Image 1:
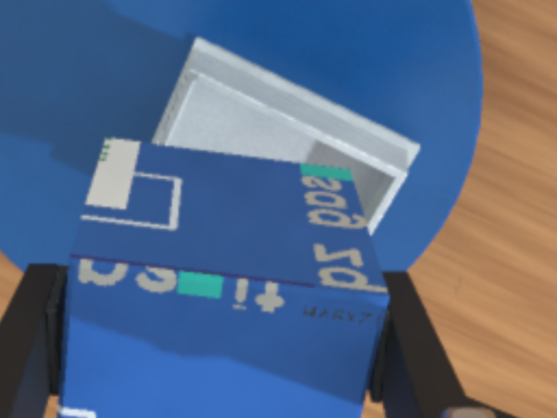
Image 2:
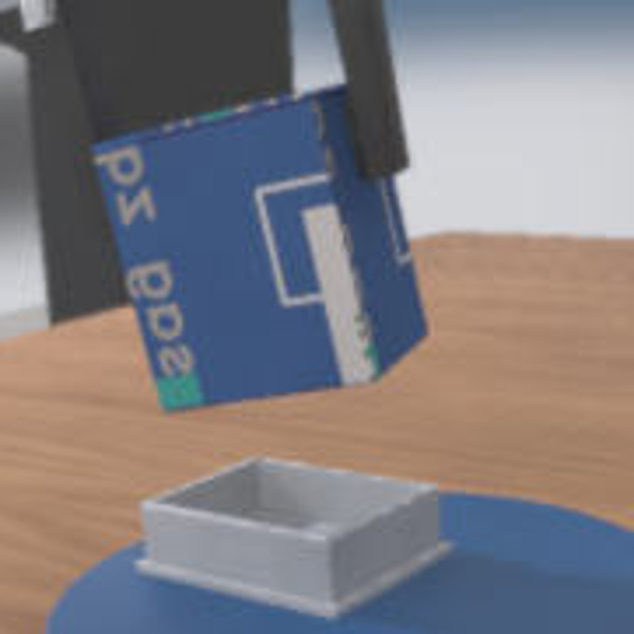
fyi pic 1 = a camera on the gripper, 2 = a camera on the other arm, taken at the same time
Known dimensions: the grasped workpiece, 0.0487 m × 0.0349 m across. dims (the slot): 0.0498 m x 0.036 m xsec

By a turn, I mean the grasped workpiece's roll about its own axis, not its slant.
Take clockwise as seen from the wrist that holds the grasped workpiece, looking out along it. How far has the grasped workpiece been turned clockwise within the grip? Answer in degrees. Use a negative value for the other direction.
6
